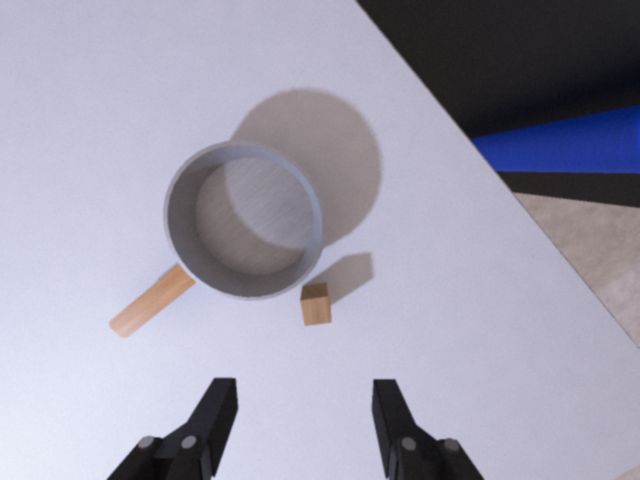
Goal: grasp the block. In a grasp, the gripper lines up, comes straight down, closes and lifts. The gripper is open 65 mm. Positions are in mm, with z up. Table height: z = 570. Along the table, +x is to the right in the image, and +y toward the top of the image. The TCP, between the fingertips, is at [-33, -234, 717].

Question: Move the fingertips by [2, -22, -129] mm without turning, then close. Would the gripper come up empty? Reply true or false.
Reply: false
